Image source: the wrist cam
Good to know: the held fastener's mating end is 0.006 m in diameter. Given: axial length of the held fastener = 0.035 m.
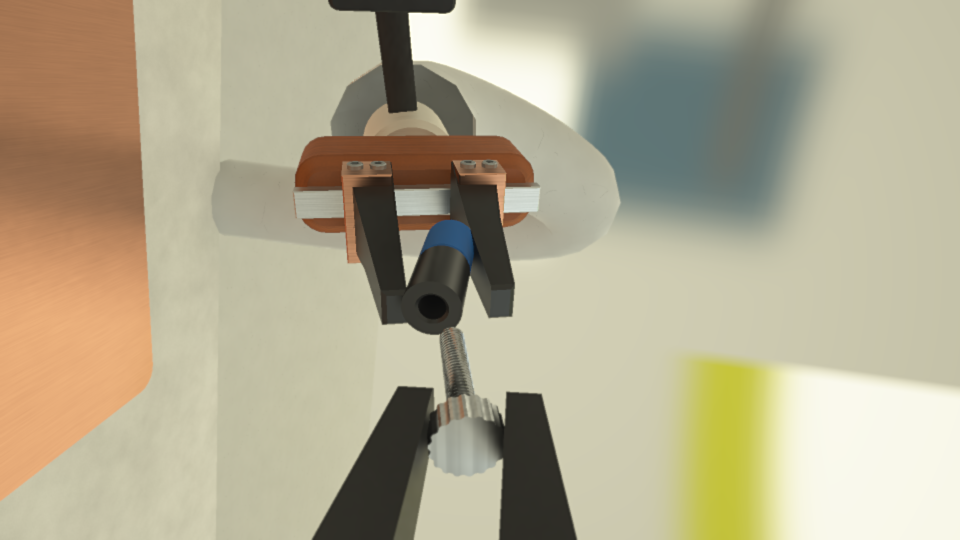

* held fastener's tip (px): (451, 337)
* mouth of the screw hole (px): (431, 308)
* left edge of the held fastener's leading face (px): (439, 335)
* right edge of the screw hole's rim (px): (445, 312)
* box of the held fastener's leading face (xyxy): [439, 326, 463, 347]
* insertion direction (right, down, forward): [0.07, -0.45, 0.89]
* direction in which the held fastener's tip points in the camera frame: [-0.13, -0.45, 0.88]
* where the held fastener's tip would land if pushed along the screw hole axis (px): (457, 310)
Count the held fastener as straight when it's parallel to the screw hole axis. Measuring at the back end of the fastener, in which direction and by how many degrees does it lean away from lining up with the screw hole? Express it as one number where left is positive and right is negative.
-11°
